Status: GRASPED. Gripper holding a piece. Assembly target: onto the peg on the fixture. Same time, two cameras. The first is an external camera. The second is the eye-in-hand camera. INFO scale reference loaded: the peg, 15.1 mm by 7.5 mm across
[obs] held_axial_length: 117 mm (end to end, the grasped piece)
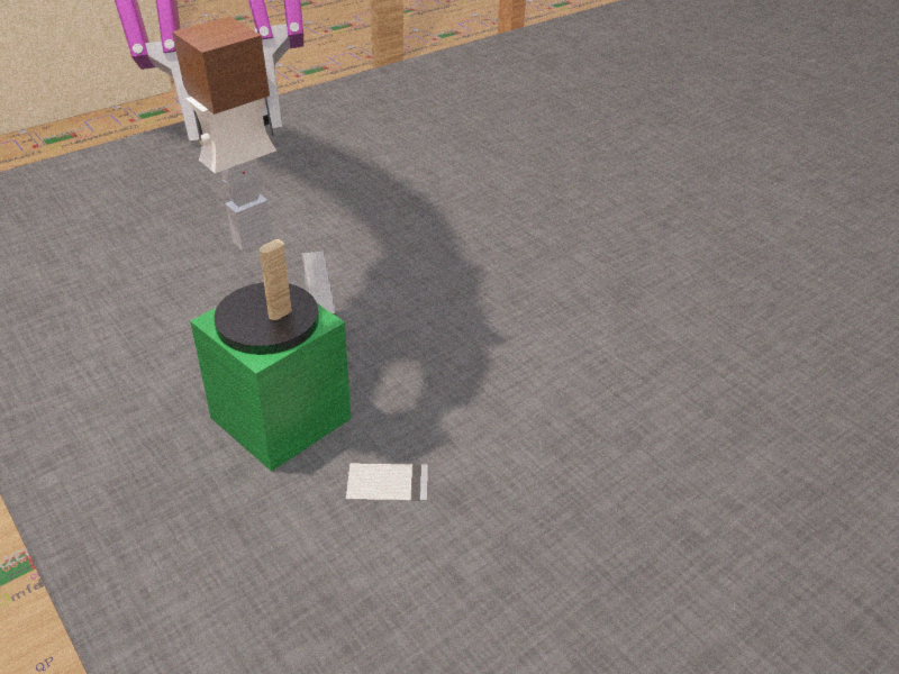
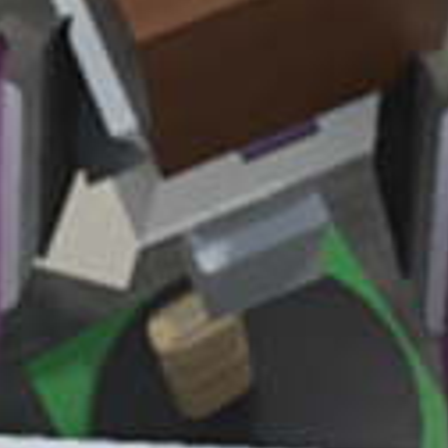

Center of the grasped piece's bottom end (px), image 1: (253, 239)
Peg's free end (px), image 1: (271, 243)
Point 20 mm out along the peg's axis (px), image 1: (267, 213)
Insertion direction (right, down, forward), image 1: [-0.02, 0.77, 0.64]
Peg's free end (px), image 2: (192, 314)
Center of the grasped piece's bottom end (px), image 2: (253, 266)
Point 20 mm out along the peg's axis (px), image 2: (182, 277)
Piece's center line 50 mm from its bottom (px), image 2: (248, 140)
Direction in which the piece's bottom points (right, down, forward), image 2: [0.02, 0.44, 0.90]
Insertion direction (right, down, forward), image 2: [0.04, 0.42, 0.90]
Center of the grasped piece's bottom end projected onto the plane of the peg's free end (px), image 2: (255, 280)
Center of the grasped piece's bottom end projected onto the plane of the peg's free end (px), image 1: (254, 251)

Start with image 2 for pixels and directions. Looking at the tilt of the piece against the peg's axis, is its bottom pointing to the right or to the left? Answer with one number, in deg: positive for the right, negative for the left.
-2

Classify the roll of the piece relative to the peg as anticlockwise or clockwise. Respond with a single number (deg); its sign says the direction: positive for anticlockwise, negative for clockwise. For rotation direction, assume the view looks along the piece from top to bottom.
-6

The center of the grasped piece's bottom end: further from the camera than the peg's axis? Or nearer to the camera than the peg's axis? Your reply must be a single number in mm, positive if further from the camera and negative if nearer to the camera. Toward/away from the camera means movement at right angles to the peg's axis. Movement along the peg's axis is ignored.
3.0

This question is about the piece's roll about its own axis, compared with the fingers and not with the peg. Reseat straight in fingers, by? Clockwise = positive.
+26°

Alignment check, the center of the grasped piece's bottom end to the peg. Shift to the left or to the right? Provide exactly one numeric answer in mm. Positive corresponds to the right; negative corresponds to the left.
-10.8

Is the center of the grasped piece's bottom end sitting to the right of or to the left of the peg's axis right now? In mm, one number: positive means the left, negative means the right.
-10.8

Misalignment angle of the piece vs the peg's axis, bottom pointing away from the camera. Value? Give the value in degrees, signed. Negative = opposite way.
-1

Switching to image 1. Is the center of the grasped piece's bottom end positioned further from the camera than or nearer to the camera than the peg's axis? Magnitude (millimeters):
Nearer, 5.7 mm

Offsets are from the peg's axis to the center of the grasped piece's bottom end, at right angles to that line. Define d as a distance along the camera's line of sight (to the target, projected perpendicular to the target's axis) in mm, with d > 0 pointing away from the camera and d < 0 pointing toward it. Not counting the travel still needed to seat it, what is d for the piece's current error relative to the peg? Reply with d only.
-5.7
